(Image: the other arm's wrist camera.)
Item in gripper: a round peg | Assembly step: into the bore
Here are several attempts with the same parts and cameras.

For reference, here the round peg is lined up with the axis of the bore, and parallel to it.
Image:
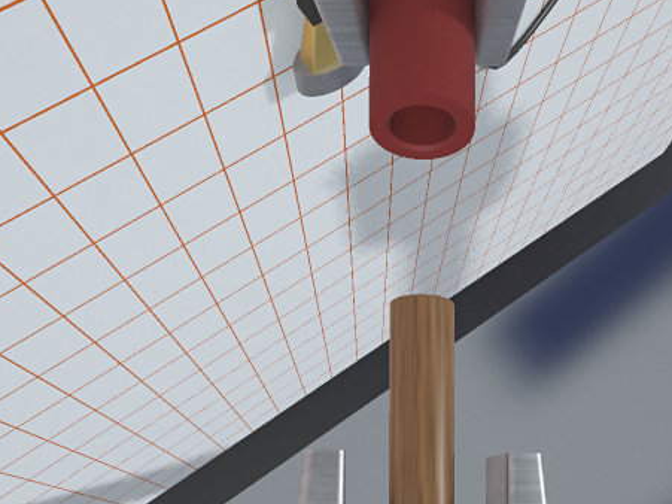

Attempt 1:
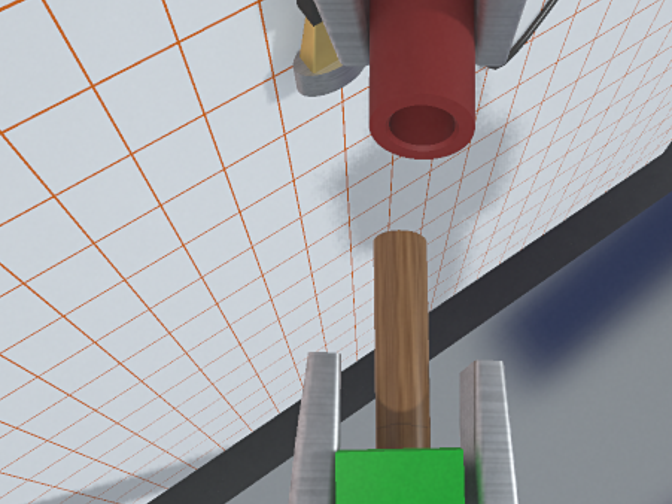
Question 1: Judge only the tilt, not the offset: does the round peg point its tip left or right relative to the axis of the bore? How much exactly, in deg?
left, 1°
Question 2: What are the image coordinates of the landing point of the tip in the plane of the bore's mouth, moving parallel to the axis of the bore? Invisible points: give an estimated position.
[400, 189]

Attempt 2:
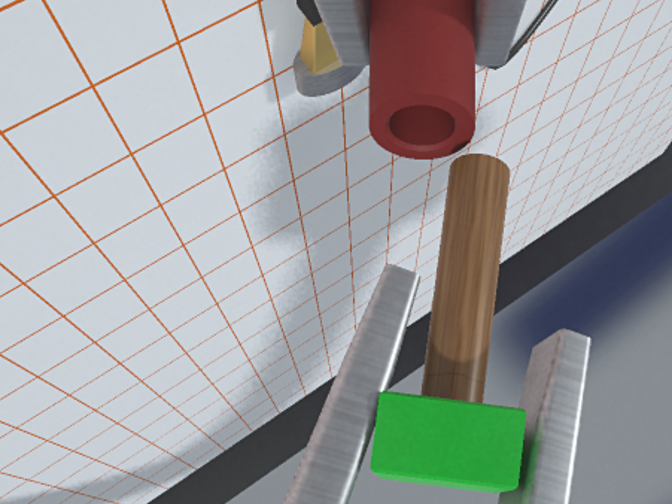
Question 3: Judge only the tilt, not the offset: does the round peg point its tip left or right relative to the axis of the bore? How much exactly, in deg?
right, 7°
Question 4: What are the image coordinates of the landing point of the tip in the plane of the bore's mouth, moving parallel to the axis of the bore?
[479, 145]

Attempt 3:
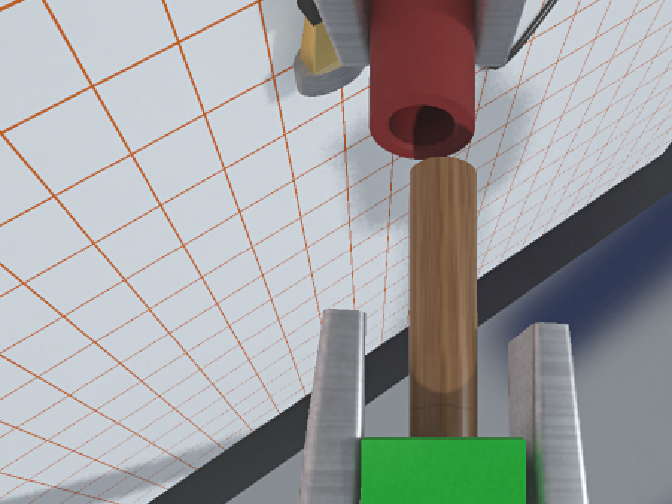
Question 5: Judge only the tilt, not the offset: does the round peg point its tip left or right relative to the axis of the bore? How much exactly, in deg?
0°
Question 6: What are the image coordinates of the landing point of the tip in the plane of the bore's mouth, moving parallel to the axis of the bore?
[443, 109]

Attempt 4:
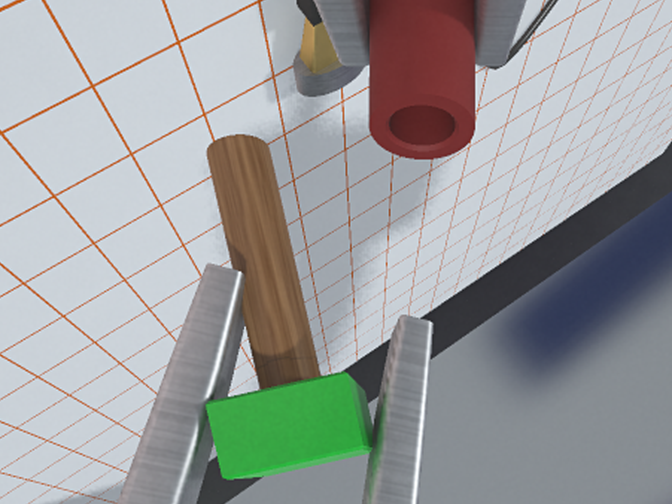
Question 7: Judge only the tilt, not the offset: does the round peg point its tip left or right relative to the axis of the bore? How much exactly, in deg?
left, 13°
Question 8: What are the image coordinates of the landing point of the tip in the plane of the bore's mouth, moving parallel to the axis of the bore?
[238, 140]

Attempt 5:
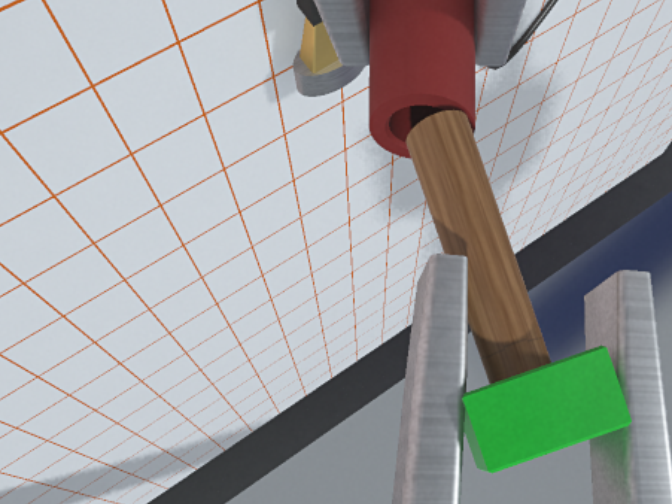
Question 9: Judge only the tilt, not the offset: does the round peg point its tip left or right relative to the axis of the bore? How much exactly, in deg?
left, 19°
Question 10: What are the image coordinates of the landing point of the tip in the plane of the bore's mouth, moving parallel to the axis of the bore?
[436, 120]

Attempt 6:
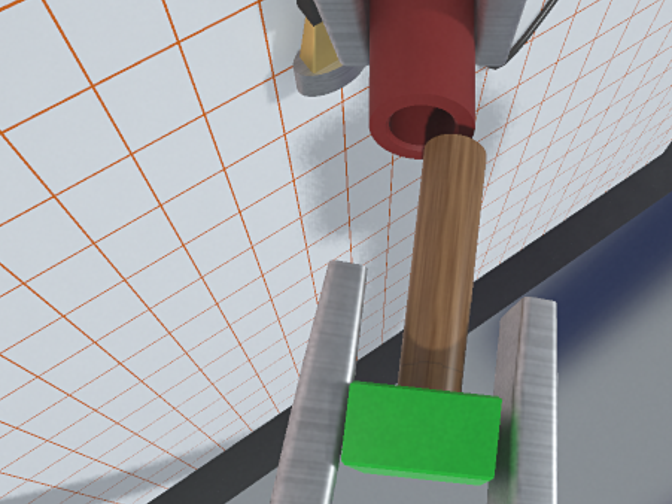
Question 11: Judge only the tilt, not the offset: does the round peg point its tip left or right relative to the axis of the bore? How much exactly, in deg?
right, 6°
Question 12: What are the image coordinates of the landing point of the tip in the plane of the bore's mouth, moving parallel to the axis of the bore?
[455, 134]

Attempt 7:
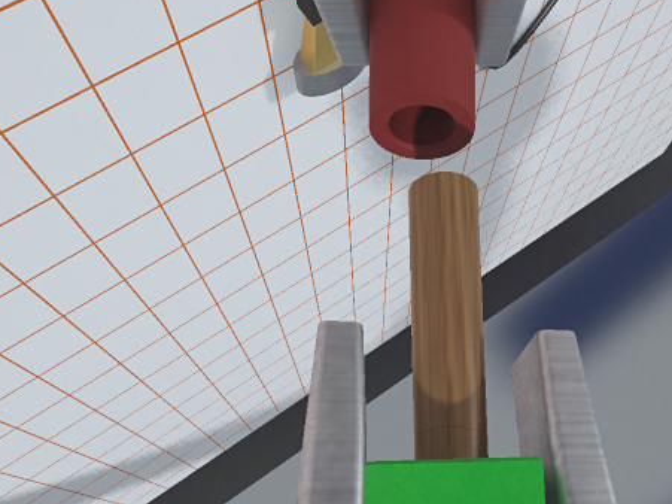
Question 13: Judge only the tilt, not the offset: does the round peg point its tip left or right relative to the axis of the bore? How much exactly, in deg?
left, 2°
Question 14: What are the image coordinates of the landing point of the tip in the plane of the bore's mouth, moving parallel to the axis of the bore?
[443, 96]
